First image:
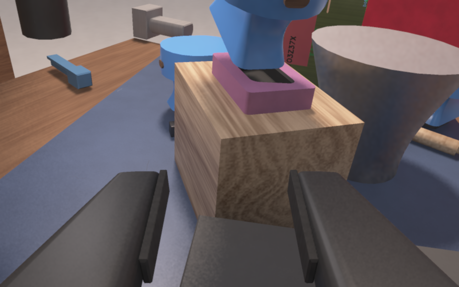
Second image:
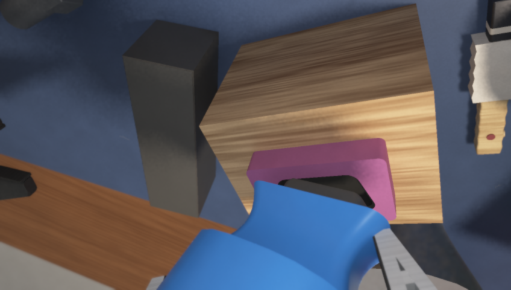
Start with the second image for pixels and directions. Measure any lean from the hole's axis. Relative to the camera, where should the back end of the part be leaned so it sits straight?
Toward the camera

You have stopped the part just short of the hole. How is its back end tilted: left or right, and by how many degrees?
Left, 19°

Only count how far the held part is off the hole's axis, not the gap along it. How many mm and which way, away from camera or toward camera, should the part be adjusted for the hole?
9.4 mm away from the camera.

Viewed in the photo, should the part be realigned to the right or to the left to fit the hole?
Left

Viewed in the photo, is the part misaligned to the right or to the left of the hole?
Right

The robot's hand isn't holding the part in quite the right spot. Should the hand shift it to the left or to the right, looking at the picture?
It should shift it to the left.
